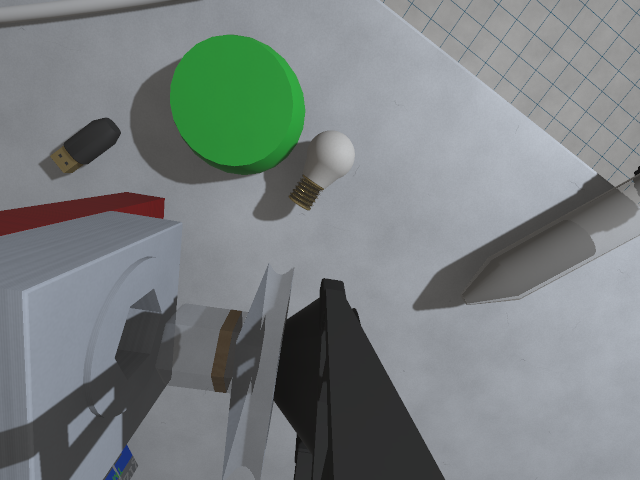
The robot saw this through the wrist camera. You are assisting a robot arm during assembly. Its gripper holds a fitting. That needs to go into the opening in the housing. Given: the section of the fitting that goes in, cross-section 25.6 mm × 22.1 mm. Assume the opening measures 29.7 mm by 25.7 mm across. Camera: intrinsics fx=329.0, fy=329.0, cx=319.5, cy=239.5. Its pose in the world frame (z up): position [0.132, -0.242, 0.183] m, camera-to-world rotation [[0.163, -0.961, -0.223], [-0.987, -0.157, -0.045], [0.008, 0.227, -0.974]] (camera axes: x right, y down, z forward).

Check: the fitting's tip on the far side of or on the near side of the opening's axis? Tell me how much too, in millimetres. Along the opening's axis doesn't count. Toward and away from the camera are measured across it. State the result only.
near side, 3.3 mm
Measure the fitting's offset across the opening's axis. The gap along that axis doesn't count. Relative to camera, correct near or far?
Far
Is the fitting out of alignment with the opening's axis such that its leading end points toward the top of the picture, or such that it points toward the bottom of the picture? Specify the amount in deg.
0°
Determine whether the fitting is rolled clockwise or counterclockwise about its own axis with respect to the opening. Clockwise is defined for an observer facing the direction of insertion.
counterclockwise
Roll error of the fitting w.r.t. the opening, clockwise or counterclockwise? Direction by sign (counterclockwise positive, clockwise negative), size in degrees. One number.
+3
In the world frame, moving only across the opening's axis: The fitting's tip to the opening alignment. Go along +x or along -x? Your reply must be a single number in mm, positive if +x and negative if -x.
-0.3
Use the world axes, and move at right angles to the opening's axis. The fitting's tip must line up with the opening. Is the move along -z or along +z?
-z
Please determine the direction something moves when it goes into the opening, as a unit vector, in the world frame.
[0.00, 1.00, 0.00]
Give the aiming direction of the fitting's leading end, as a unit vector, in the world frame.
[0.00, 1.00, 0.01]
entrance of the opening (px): [141, 332]
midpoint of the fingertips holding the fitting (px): [319, 347]
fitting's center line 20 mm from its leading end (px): [234, 350]
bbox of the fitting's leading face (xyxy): [156, 306, 186, 380]
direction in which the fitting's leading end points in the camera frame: [-0.99, -0.15, -0.05]
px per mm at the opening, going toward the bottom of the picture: 3.2
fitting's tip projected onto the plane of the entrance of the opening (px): [135, 337]
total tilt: 1°
